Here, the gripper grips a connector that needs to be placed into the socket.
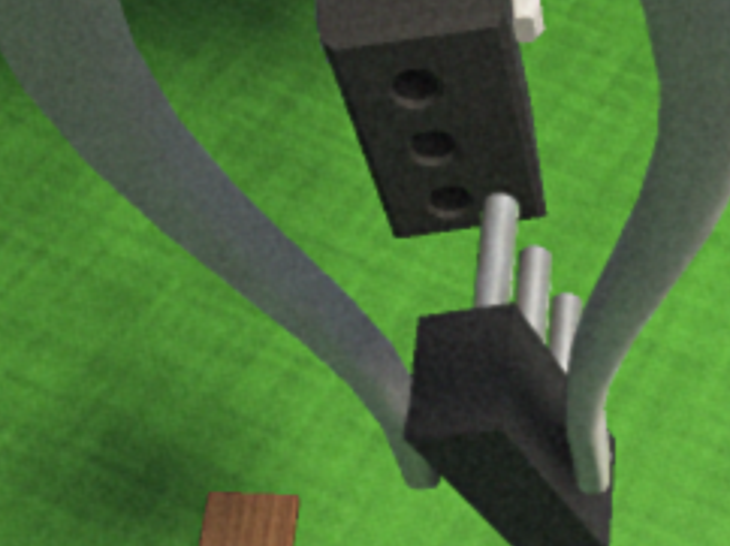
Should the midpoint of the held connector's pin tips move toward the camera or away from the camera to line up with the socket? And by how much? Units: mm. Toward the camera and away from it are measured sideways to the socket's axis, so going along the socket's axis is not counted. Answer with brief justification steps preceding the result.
Leading end at [535, 256], socket at [433, 148]
Gap along the axis ≈ 14.5 mm
Pushed straight in, it lands at [524, 174]
Its miss has a component of 33.7 px away from the camera
Scale that way ≈ 4.67 px/mm
Offset = 33.7 / 4.67 = 7.2 mm
So: Toward, 7.2 mm
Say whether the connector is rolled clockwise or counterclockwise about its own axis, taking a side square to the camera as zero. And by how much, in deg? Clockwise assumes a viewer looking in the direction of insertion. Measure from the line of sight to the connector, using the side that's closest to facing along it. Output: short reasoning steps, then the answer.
Across its leading end, its midline runs from [521, 258] to [549, 254]
Square to the camera, that would run from [519, 254] to [550, 257]
So it's rolled about 25° counterclockwise
So: Counterclockwise, 25°
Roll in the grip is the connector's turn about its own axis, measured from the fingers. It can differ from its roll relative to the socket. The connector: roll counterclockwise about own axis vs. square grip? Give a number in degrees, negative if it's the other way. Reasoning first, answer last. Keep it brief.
Across its leading end, its midline runs from [521, 258] to [549, 254]
Square in the fingers, that would run from [519, 255] to [550, 256]
So it's rolled about 16° counterclockwise
So: 16
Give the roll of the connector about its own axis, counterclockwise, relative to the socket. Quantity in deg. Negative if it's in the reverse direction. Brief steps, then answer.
Across its leading end, its midline runs from [521, 258] to [549, 254]
Matched to the socket, that would run from [520, 256] to [550, 256]
So it's rolled about 15° counterclockwise
So: 15
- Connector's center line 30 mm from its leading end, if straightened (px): [560, 442]
